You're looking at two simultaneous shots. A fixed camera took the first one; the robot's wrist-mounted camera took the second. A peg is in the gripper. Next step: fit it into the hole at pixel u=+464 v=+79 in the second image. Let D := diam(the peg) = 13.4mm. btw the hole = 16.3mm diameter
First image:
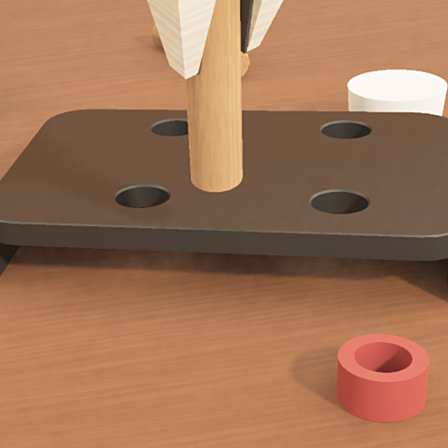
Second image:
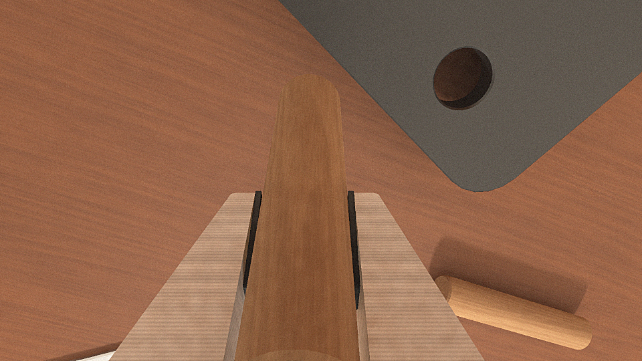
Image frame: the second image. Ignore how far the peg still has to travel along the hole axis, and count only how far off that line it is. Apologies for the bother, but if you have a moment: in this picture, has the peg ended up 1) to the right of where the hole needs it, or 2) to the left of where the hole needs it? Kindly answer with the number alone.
2
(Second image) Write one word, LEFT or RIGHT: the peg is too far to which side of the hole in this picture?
LEFT
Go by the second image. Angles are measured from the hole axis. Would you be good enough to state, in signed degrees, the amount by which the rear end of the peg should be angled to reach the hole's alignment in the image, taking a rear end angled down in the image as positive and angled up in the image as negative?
-9°
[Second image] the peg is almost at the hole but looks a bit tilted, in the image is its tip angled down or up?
its tip is angled up.
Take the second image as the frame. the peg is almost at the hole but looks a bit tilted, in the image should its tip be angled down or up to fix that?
its tip should be angled down.
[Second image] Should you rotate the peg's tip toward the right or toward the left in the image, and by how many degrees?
Toward the left, 8°
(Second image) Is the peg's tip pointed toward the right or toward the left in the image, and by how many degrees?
Toward the right, 8°
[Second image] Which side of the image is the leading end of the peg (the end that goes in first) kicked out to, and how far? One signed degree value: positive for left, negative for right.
-8°
